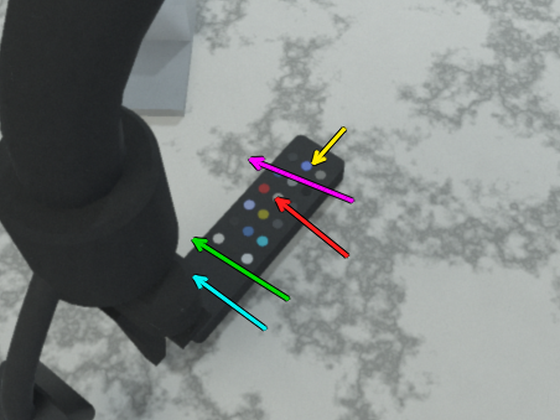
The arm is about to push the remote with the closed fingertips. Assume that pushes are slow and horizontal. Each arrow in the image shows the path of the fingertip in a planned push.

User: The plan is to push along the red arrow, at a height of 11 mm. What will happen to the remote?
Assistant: It slides, and turns counterclockwise by about 20° (seen from above).
